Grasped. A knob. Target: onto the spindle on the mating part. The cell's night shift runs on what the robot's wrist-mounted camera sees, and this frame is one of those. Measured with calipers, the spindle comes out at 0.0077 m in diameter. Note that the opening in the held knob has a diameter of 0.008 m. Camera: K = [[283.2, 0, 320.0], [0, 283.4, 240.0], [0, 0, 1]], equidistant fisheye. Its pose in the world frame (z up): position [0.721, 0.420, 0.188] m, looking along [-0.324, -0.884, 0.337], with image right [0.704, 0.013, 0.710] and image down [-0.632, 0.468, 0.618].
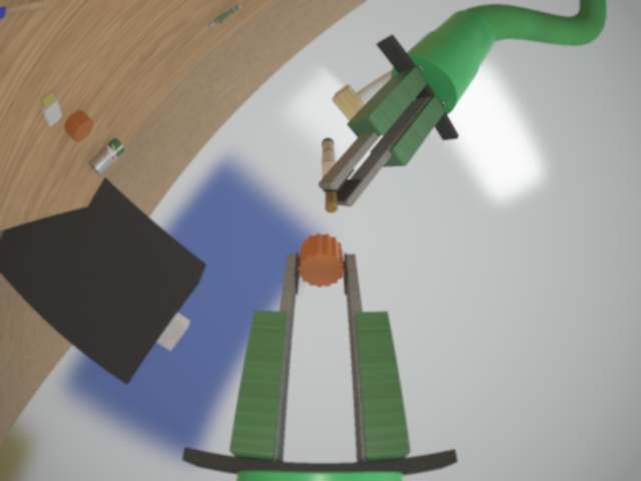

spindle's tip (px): (331, 208)
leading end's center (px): (321, 250)
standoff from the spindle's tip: 0 mm
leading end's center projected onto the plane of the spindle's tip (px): (321, 250)

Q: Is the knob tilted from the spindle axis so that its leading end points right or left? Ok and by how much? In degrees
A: 0.0°

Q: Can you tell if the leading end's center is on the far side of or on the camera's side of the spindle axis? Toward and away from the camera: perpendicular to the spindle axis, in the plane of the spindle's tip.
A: far side

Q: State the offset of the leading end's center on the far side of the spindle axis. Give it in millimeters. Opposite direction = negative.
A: +31

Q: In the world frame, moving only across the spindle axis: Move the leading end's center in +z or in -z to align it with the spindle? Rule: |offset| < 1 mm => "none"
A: -z

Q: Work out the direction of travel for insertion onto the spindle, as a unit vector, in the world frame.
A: [0.13, -0.99, -0.10]

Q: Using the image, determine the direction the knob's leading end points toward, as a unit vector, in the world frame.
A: [0.13, -0.99, -0.10]

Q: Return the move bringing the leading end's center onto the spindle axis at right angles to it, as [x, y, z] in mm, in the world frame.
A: [26.1, 5.2, -17.6]
